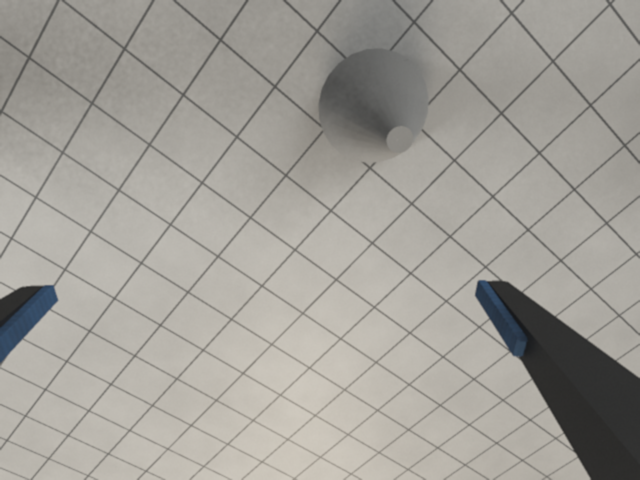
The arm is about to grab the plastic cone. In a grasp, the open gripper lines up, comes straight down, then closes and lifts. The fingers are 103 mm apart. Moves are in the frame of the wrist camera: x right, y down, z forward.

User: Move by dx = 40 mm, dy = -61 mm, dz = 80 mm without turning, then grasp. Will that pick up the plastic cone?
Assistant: Yes.

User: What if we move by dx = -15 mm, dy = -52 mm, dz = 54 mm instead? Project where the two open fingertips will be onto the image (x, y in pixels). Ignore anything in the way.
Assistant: [107, 132] and [383, 132]

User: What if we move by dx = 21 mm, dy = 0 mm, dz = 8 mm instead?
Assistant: [153, 288] and [541, 284]

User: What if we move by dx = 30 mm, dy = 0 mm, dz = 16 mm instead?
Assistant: [200, 285] and [560, 281]

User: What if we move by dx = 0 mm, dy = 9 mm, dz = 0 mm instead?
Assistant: [57, 329] and [475, 323]

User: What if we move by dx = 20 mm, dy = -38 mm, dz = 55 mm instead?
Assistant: [202, 173] and [476, 172]
